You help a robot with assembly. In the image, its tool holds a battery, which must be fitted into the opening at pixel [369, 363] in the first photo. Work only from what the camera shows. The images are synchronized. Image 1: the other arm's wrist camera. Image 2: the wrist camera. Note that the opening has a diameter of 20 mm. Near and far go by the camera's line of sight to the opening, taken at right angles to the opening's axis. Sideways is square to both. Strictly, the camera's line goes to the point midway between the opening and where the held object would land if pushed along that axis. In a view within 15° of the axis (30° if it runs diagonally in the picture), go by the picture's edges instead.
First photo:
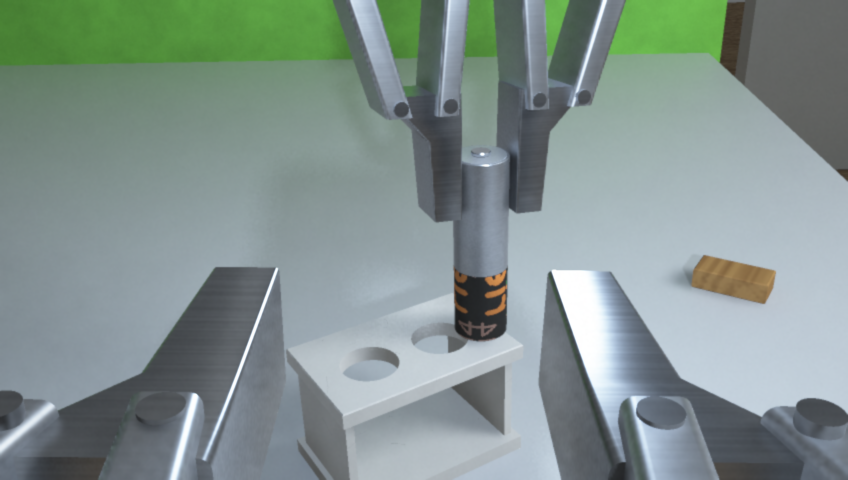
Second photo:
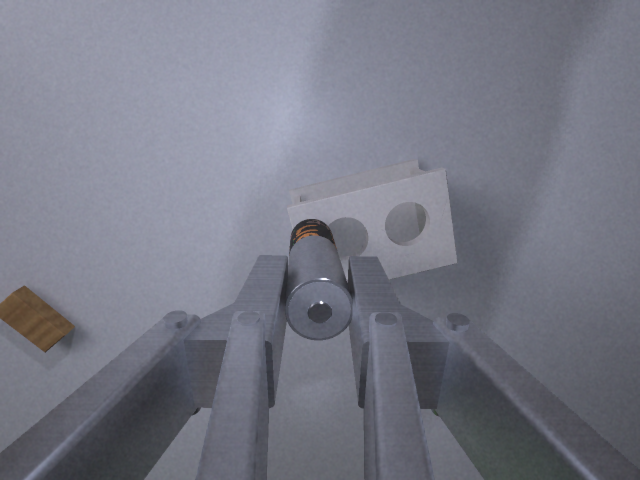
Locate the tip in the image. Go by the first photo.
[480, 327]
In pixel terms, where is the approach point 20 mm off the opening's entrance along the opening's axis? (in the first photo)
[365, 311]
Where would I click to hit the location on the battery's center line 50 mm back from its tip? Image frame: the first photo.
[480, 197]
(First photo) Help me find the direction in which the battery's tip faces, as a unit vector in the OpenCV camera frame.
[0.03, 0.89, 0.45]
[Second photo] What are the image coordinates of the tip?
[311, 239]
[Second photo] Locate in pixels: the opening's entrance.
[407, 224]
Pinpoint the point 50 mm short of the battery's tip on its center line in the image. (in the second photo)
[317, 287]
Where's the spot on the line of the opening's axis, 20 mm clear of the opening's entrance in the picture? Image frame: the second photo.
[421, 238]
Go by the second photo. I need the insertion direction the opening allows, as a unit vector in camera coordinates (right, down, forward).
[-0.06, -0.31, 0.95]
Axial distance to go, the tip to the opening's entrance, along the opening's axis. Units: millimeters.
1.2 mm
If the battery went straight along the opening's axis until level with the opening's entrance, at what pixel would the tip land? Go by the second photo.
[311, 238]
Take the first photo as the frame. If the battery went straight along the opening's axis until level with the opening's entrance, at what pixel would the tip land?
[480, 330]
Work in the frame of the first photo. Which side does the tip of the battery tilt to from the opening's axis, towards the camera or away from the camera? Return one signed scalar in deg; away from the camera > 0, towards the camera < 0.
+0.7
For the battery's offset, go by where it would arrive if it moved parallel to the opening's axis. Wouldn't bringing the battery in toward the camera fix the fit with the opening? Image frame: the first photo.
Yes
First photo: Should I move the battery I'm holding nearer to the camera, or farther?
I should move it nearer.
